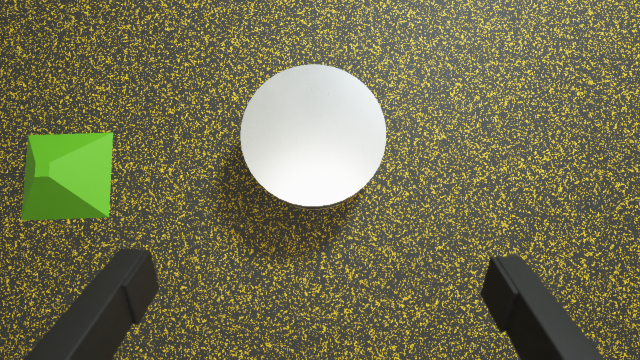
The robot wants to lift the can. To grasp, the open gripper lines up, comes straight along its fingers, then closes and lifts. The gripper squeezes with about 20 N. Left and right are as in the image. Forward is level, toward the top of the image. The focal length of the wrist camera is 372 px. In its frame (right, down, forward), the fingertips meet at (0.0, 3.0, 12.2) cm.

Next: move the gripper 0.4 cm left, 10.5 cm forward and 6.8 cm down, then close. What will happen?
The fingers miss it, and close on air.
